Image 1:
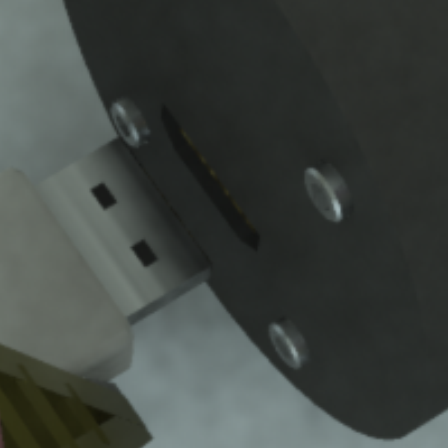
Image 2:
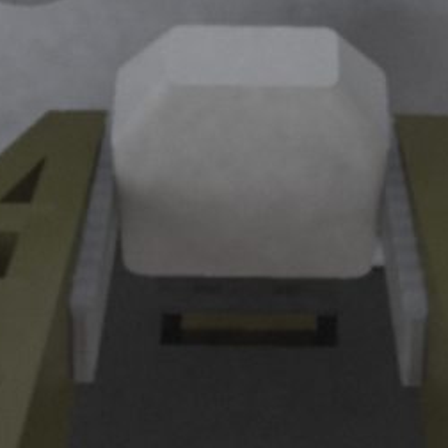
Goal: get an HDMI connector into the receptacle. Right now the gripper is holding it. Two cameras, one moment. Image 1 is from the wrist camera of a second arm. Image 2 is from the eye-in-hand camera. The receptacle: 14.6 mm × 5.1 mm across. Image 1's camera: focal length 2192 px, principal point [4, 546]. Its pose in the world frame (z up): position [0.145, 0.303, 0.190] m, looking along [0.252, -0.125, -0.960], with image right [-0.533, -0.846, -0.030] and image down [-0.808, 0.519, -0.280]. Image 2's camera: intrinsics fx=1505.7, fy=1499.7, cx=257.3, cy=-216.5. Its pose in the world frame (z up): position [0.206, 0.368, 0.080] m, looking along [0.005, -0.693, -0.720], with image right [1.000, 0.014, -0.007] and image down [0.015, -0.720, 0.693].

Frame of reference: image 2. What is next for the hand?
It's lined up and straight, so guide it straight in.
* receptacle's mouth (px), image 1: [208, 181]
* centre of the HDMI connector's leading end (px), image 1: [166, 210]
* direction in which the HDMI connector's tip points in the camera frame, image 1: [0.85, -0.52, 0.12]
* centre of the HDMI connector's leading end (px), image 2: [247, 289]
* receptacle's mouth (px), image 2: [249, 316]
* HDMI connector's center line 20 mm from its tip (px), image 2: [250, 153]
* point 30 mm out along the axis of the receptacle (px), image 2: [253, 110]
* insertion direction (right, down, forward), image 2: [-0.01, 0.72, 0.69]
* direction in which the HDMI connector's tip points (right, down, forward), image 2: [-0.01, 0.72, 0.69]
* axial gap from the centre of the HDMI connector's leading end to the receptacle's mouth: 4 mm
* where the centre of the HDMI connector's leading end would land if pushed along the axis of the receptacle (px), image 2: [246, 315]
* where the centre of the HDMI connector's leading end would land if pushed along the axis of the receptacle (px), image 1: [210, 184]
